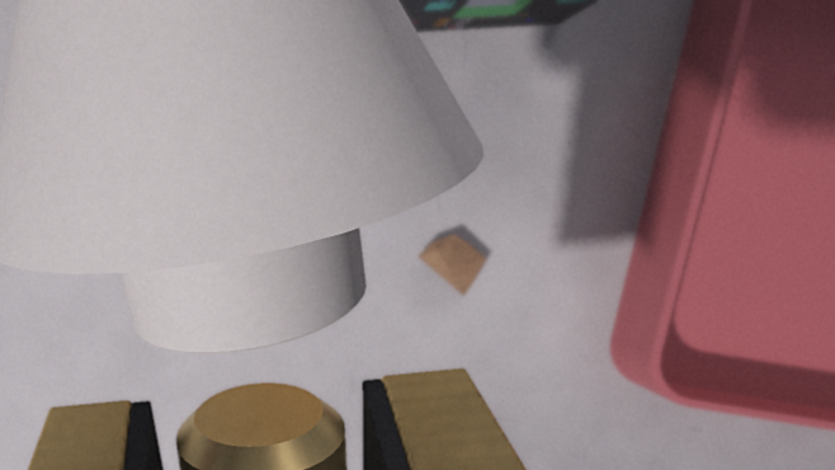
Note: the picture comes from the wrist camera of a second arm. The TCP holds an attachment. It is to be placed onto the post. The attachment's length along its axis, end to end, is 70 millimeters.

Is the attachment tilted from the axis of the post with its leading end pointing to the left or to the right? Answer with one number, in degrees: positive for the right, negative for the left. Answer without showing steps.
5
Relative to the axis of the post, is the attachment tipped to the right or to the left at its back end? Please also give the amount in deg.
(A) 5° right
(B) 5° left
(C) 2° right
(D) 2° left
B
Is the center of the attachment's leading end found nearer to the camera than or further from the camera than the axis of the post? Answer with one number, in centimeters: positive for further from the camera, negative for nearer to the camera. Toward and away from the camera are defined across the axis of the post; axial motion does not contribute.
0.00
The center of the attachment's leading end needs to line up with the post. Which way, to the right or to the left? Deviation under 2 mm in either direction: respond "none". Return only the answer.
none
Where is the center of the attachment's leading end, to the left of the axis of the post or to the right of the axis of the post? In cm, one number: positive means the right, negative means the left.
0.01
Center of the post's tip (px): [258, 412]
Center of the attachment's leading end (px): [249, 302]
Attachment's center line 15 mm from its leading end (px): [217, 130]
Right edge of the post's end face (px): [322, 406]
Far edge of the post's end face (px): [255, 383]
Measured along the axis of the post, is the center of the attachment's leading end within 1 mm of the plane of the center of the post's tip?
No
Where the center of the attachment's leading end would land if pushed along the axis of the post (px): [259, 412]
